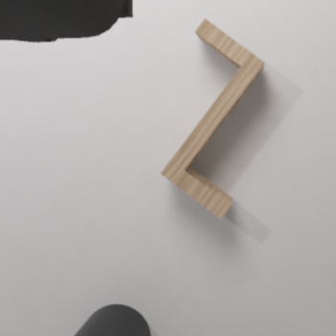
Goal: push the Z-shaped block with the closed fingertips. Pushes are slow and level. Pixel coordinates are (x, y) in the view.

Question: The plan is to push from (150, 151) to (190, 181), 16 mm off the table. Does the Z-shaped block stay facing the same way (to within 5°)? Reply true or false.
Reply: false
